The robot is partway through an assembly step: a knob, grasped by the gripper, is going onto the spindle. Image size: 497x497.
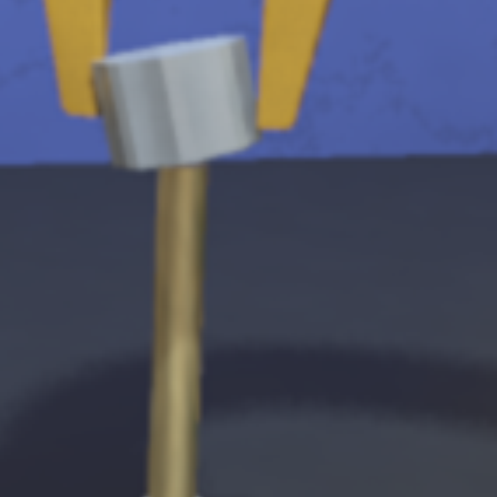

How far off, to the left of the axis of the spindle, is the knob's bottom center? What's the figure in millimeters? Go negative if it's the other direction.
-1
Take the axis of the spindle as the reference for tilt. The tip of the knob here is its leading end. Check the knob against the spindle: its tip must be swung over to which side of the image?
Left
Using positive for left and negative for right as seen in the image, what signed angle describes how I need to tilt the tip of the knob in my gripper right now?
13°
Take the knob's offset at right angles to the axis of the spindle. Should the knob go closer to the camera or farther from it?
Farther
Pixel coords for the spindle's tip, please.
(183, 164)
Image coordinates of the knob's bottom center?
(188, 152)
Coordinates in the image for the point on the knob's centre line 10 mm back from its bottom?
(177, 93)
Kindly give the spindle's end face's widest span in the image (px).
50
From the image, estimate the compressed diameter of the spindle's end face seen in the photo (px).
9
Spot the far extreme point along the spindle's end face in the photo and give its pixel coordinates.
(183, 159)
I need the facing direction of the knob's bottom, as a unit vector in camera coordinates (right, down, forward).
[0.15, 0.97, 0.21]
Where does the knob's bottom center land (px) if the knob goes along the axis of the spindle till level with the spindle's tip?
(187, 186)
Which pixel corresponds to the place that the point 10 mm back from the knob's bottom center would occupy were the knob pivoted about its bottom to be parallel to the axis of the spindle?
(190, 93)
